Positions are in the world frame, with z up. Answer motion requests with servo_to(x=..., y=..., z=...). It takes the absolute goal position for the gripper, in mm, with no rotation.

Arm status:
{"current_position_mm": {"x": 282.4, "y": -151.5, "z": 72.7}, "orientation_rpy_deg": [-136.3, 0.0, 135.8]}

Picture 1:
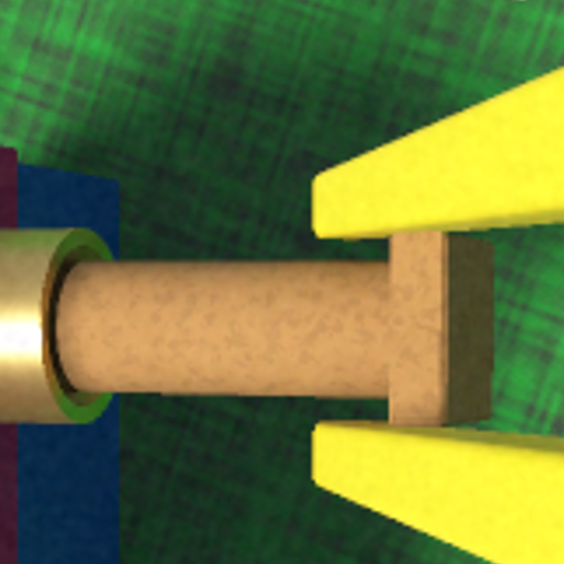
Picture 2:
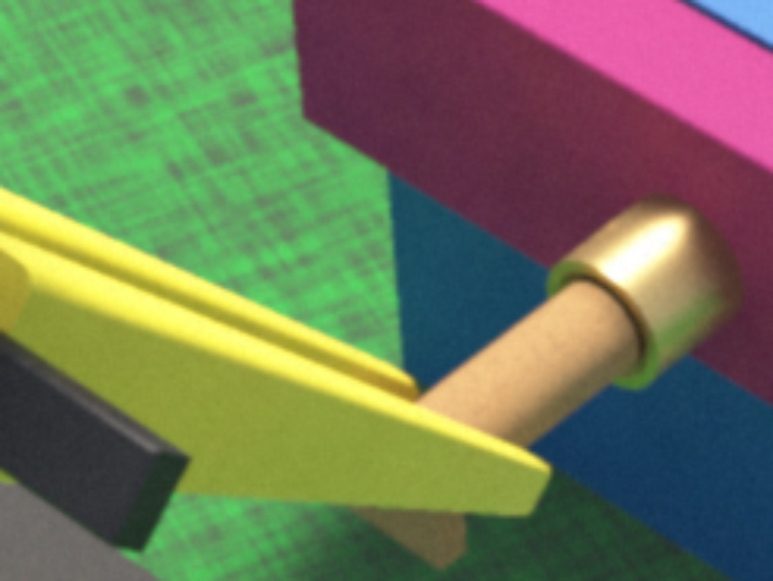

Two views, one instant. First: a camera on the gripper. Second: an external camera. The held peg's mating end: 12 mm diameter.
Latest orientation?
[-136.3, 0.0, 135.8]

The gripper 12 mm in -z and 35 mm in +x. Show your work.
Now at {"x": 282.4, "y": -151.5, "z": 72.7}
Move by {"x": 35.0, "y": 0.0, "z": -12.0}
x: 282.4 + 35.0 = 317.4
y: -151.5 + 0.0 = -151.5
z: 72.7 - 12.0 = 60.7
Answer: servo_to(x=317.4, y=-151.5, z=60.7)
